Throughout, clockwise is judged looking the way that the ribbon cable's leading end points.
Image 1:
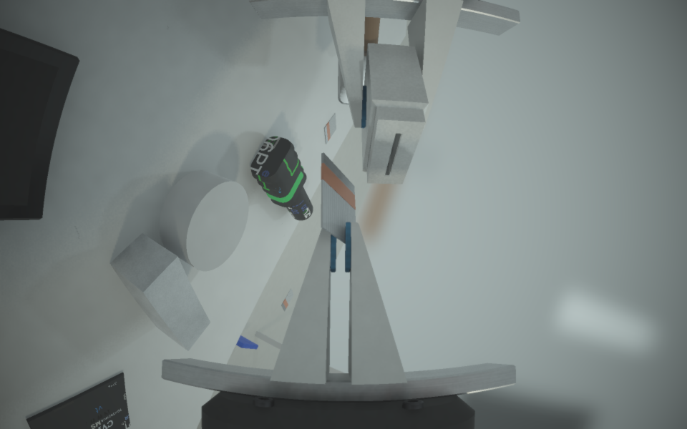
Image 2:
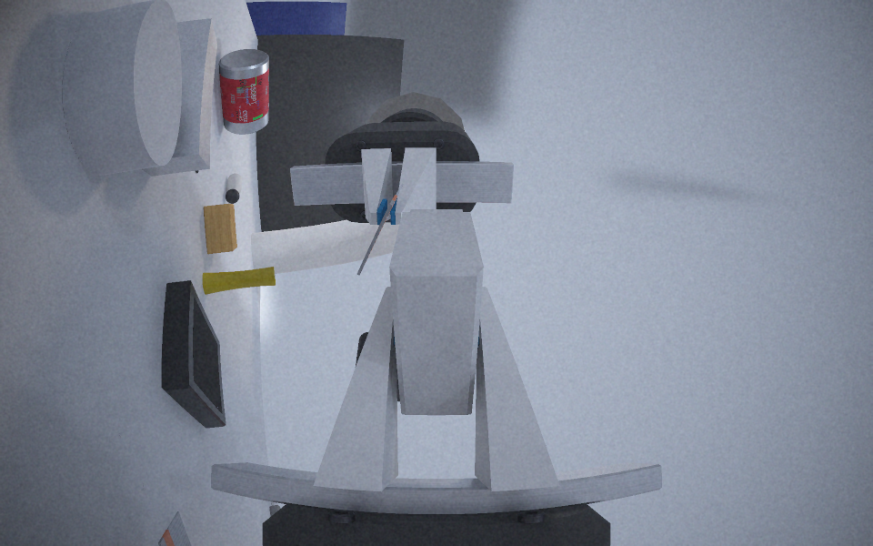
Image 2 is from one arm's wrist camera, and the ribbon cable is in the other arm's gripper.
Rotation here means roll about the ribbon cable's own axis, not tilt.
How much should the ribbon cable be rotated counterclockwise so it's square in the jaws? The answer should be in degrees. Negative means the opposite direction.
-27.2
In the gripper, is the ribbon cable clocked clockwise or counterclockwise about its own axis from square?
Counterclockwise
